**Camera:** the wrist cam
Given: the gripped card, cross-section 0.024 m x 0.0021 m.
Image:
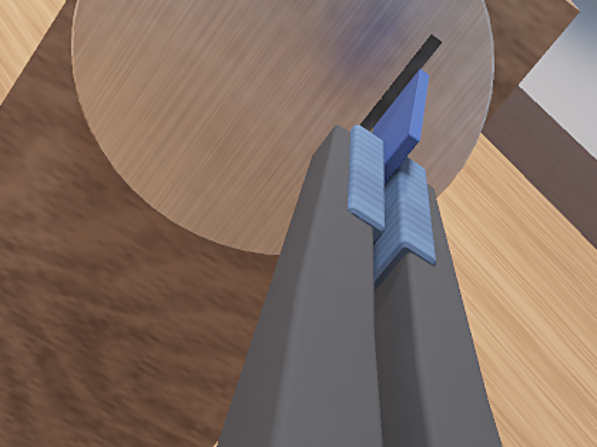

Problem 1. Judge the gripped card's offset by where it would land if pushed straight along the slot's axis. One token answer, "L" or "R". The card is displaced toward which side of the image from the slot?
L
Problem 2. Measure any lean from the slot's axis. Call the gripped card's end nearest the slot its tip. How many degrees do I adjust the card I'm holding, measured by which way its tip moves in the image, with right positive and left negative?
-5°
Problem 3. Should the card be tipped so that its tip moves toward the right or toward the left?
Its tip should move toward the left.
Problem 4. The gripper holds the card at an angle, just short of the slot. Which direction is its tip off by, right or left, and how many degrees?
Right, 5 degrees
